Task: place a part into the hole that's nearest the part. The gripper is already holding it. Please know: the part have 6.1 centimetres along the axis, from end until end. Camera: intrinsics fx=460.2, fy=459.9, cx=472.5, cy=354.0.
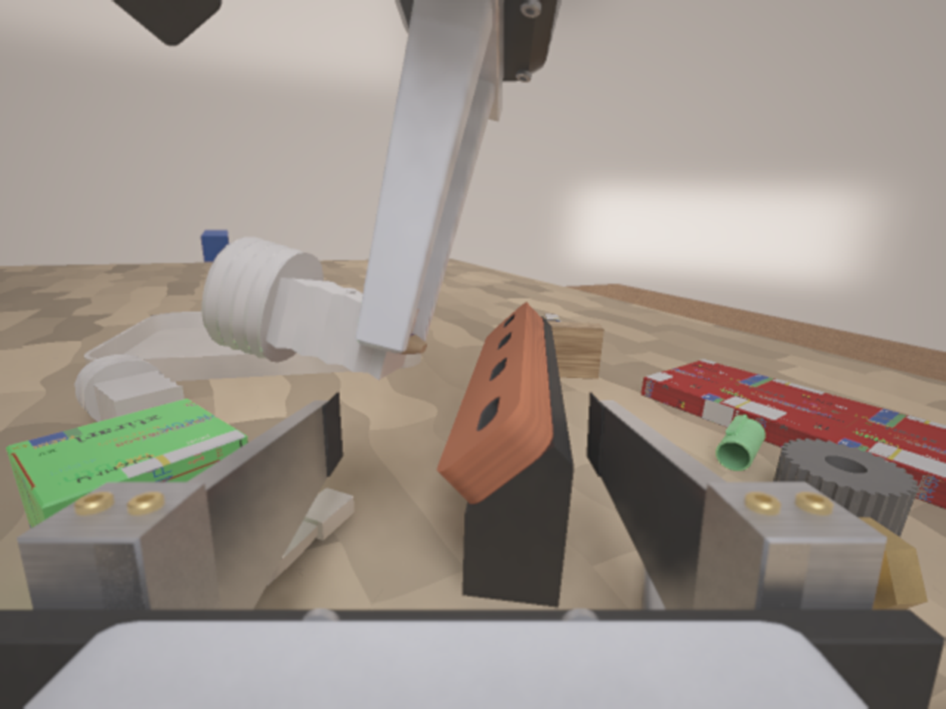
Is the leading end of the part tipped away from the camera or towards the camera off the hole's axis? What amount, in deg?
13° towards
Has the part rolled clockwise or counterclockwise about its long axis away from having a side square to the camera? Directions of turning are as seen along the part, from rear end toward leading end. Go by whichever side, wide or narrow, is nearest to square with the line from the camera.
Clockwise
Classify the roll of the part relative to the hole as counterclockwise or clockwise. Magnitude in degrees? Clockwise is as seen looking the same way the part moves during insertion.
10° counterclockwise
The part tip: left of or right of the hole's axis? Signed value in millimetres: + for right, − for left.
-0.3
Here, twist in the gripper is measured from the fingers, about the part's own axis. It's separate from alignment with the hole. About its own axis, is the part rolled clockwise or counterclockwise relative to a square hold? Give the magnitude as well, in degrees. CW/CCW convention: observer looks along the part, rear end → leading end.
2° clockwise
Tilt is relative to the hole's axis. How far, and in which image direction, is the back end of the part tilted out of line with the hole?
28° to the left
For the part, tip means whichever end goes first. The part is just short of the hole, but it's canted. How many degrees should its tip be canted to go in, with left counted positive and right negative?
+28°
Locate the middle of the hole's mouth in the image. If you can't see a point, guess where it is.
(488, 413)
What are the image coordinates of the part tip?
(424, 348)
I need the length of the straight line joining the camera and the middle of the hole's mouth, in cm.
14.7 cm
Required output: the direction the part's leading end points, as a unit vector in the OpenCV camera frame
[0.95, 0.30, -0.05]
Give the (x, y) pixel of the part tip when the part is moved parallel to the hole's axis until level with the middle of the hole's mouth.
(488, 414)
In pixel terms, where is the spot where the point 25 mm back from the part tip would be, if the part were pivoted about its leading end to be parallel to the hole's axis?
(365, 288)
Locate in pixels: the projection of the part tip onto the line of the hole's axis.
(424, 347)
